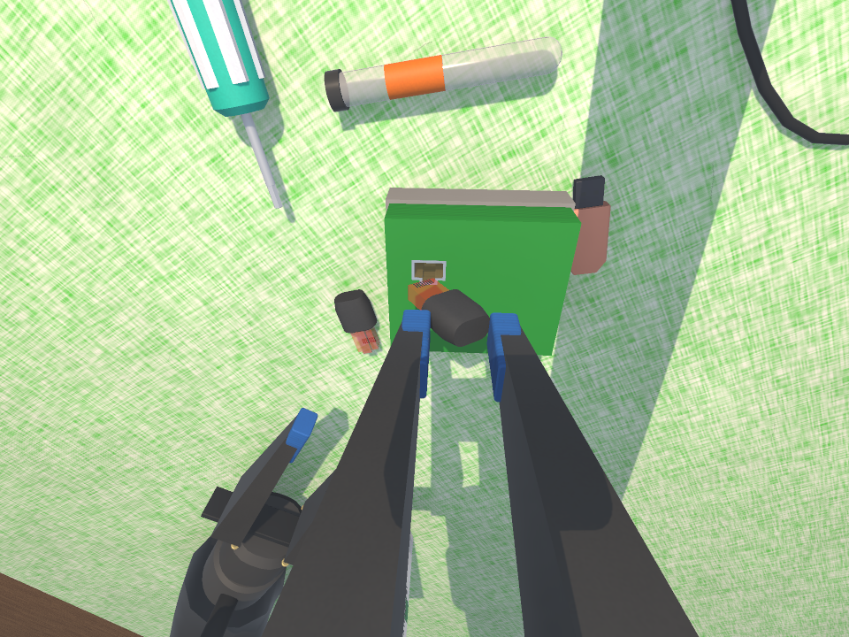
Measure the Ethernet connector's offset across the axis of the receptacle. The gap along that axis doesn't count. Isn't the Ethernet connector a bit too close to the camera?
No
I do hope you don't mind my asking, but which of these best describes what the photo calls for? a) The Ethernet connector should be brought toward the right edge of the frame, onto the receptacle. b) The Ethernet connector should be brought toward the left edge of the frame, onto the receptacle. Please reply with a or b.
a
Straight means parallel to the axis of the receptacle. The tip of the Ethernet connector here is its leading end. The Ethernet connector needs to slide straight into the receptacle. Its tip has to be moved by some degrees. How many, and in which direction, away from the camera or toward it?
4 degrees, toward the camera.
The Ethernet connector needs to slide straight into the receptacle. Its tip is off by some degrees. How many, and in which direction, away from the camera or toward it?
4 degrees, away from the camera.
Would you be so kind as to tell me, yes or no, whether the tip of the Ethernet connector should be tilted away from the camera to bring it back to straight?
No
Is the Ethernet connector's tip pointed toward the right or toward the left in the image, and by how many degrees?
Toward the left, 34°
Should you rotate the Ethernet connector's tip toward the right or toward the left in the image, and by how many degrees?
Toward the right, 34°
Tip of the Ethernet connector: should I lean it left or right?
Right.
